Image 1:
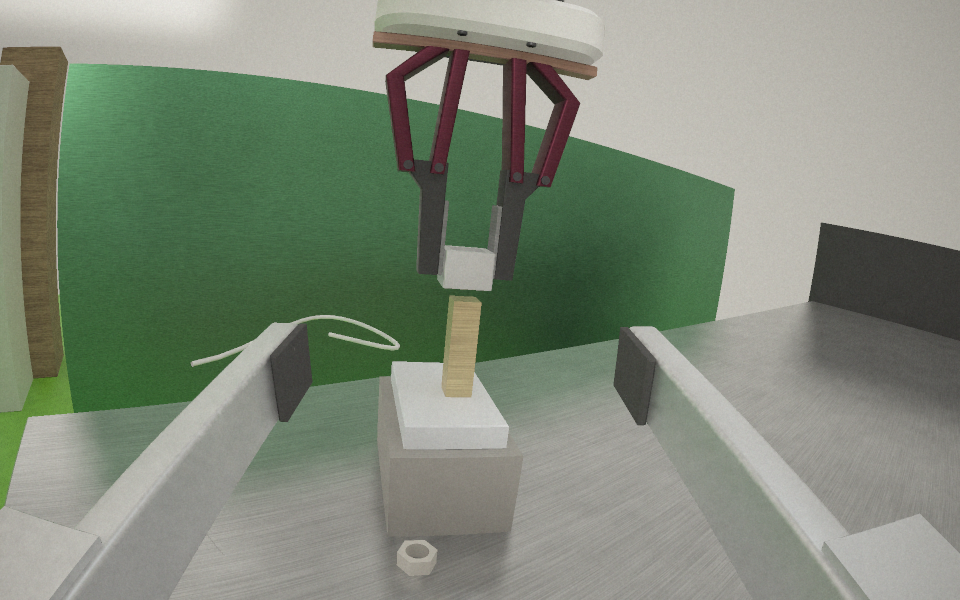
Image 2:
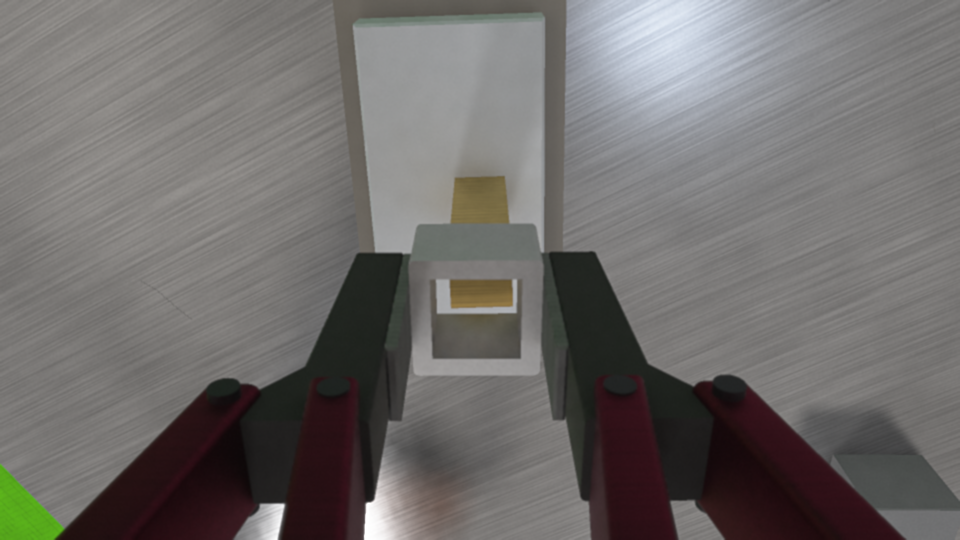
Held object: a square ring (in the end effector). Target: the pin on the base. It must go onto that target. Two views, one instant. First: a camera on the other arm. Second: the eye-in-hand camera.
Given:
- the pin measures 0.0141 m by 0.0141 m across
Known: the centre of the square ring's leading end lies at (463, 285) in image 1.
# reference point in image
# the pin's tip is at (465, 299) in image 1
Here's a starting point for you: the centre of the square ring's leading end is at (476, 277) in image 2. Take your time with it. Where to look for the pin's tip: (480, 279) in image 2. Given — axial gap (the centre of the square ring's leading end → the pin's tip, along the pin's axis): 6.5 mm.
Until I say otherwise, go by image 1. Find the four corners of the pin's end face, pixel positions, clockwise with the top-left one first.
(449, 295), (475, 296), (481, 302), (454, 301)
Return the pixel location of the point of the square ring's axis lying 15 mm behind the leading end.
(466, 256)
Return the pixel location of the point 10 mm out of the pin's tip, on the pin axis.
(467, 279)
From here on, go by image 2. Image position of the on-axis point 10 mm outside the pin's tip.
(481, 300)
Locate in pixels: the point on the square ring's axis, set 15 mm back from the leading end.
(476, 310)
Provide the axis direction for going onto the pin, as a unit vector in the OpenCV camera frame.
[0.00, -0.42, 0.91]
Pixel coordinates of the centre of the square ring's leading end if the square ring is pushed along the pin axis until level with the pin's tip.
(476, 264)
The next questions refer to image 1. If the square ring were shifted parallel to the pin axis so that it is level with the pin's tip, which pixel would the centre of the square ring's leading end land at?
(462, 297)
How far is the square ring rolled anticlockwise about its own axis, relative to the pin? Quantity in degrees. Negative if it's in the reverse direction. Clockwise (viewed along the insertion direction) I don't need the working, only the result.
-2
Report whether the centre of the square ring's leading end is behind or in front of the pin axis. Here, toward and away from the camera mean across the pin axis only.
behind
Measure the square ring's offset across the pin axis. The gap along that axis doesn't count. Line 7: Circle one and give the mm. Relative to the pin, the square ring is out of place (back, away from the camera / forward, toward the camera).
Back, away from the camera, 3.4 mm
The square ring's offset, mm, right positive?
-1.6 mm
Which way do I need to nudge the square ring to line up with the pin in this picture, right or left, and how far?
Right, 1.6 mm
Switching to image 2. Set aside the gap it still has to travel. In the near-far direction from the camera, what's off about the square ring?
It's too near the camera.
